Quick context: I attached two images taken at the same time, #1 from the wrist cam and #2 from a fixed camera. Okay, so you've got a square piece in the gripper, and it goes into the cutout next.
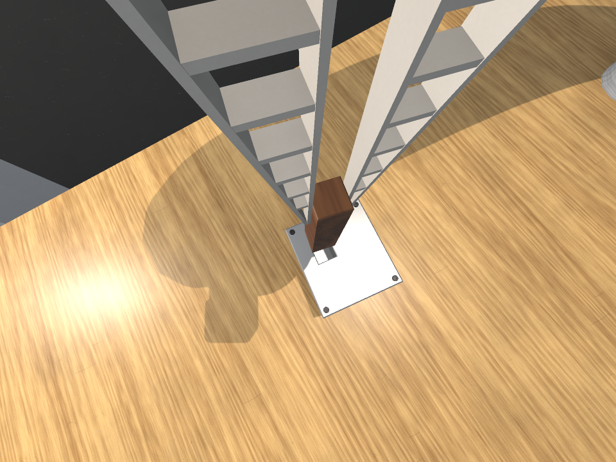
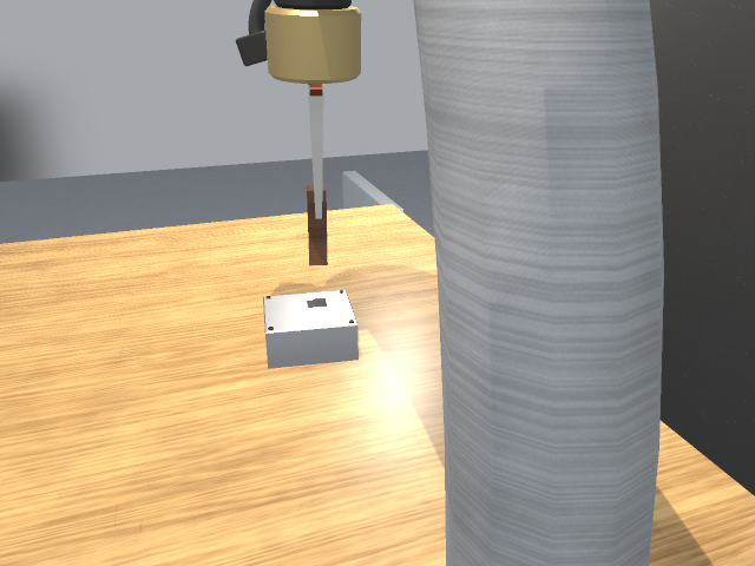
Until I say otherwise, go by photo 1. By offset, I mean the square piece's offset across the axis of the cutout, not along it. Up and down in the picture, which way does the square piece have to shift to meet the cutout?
Down
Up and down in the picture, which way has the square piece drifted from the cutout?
Up
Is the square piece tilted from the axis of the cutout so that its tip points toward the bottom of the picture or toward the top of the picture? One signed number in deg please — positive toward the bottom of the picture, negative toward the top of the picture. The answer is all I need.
1
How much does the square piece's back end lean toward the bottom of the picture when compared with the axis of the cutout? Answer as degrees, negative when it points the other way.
-1
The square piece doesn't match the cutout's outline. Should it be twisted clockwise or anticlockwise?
anticlockwise
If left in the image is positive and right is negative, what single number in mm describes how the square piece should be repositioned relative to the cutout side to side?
-4.0 mm
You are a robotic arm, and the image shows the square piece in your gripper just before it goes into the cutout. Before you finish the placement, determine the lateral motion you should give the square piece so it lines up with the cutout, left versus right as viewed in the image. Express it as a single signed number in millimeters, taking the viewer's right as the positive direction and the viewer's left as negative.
+4.0 mm
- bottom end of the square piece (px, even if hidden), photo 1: (319, 238)
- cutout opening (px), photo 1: (323, 250)
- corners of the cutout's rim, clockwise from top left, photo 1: (310, 246), (328, 238), (336, 255), (318, 263)
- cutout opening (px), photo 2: (316, 302)
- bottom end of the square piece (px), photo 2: (318, 261)
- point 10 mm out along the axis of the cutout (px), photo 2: (316, 293)
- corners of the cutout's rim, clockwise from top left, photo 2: (306, 299), (324, 298), (326, 305), (308, 307)
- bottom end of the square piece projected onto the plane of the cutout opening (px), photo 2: (319, 301)
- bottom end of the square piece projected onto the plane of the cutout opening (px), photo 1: (319, 248)
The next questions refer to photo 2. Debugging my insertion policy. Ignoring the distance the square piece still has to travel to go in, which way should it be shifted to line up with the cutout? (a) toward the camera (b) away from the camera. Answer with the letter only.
a
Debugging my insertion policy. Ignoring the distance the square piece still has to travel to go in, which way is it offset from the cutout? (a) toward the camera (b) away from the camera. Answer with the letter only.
b
